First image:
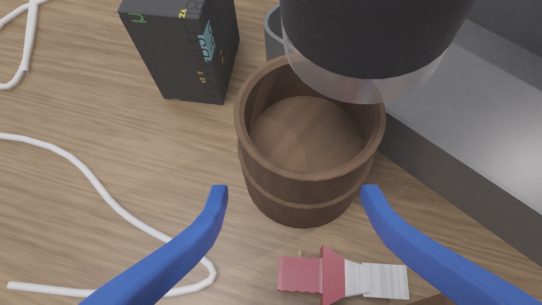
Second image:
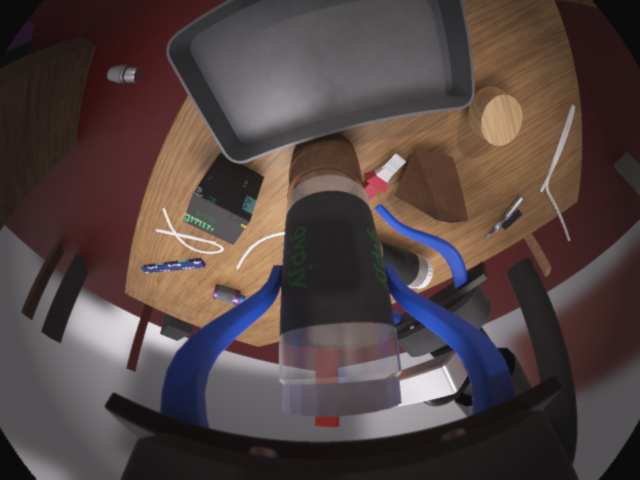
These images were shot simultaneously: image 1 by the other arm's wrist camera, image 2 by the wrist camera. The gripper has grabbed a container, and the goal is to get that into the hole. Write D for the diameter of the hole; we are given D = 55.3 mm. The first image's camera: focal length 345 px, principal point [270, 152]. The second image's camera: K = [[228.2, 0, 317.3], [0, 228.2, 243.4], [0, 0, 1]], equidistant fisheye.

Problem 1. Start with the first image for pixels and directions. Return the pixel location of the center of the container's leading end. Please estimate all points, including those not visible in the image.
[360, 39]
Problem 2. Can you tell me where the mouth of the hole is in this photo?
[309, 109]
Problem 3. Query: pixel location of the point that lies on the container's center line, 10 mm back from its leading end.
[364, 18]
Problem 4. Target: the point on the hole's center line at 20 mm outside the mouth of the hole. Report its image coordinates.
[312, 80]
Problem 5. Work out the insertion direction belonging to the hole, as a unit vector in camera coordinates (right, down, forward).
[0.03, 0.43, 0.90]
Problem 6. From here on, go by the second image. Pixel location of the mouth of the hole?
[325, 199]
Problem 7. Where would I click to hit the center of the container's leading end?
[327, 205]
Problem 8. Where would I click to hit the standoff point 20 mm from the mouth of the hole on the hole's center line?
[326, 215]
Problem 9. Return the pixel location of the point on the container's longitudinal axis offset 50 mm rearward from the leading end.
[333, 272]
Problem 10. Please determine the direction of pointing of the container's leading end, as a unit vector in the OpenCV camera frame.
[-0.03, -0.81, 0.58]
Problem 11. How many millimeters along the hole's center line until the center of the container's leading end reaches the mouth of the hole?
30.5 mm
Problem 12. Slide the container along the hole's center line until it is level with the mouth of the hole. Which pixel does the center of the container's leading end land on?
[326, 180]
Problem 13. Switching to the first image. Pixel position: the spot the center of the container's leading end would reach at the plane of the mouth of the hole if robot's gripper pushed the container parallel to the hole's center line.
[346, 90]
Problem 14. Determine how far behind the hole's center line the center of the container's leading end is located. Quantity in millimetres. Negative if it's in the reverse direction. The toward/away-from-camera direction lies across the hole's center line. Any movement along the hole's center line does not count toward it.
12.7
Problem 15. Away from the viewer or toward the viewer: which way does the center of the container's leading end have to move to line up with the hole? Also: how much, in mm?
toward, 12.7 mm
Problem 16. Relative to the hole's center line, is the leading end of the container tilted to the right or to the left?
right
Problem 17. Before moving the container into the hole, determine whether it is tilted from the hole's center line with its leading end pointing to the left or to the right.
right
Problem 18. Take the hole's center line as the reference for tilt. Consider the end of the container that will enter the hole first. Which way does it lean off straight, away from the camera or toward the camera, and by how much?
Away from the camera, 5°
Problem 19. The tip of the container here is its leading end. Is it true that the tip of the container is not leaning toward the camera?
Yes
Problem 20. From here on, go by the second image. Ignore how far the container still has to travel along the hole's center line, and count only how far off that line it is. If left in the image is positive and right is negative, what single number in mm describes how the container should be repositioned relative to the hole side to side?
+1.1 mm
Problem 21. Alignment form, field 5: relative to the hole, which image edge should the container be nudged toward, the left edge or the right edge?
Left edge
